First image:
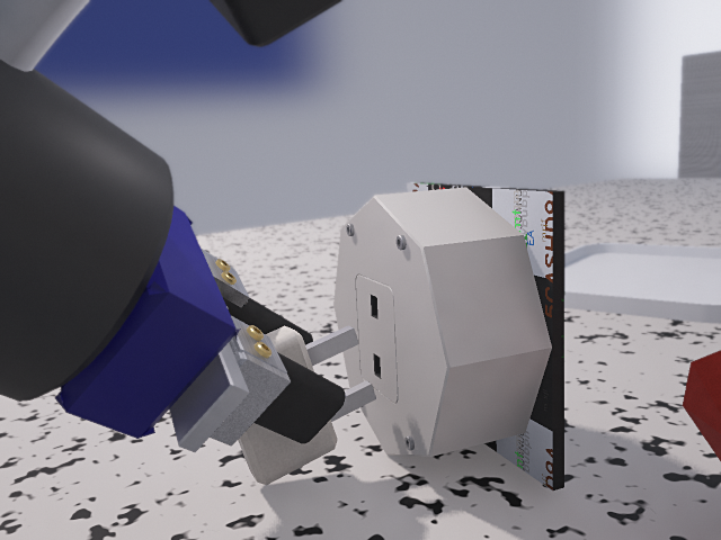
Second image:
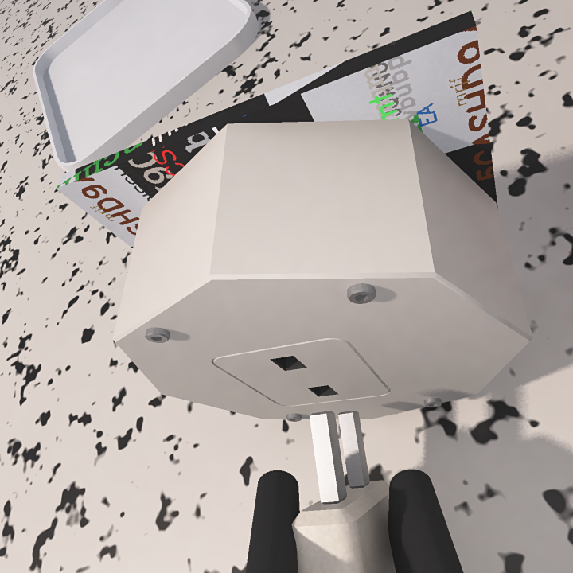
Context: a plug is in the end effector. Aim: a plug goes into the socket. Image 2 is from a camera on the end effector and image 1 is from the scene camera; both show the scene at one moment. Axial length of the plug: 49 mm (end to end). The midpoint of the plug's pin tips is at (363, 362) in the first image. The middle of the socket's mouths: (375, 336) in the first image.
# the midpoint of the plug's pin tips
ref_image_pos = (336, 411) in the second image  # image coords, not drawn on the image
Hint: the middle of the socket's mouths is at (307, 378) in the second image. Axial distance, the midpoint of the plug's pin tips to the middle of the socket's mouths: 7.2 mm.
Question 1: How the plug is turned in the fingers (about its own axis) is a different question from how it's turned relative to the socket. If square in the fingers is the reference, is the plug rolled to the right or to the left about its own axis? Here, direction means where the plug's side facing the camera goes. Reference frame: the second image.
left
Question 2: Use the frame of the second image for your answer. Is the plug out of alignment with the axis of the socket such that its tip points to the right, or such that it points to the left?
left
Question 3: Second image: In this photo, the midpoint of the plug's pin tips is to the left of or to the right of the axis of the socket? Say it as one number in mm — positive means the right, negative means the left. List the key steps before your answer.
Tip at (336, 411), socket at (307, 378)
Gap along the axis ≈ 7.2 mm
Pushed straight in, it lands at (335, 384)
Its miss has a component of 27.8 px to the right
Scale that way ≈ 3.95 px/mm
Offset = 27.8 / 3.95 = 7.0 mm
Answer: 7.0
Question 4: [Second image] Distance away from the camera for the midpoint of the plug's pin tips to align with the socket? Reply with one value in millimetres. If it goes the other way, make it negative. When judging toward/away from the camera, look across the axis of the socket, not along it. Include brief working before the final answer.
The second image: tip at (336, 411), socket at (307, 378)
The first image: tip at (363, 362), socket at (375, 336)
Let g be the gap along the axis, d the offset away from the second image's camera, and s the offset to the right in the second image
s ≈ 7.0 mm
In the second image it looks 8.2 mm out along the axis: 0.94 g + 0.33 d - 0.01 s = 8.2
In the first image it looks 8.0 mm across the axis (down is positive): 0.78 d + 0.62 s = 8.0
Solving: g = 7.2 mm, d = 4.7 mm
Answer: -4.7
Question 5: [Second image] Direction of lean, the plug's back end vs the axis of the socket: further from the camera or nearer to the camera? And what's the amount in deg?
13° further
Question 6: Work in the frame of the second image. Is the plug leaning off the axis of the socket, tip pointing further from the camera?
no
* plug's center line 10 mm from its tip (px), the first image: (338, 374)
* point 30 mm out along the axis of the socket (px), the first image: (295, 350)
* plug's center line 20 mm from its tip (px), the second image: (349, 498)
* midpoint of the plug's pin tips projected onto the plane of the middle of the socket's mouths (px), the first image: (382, 358)
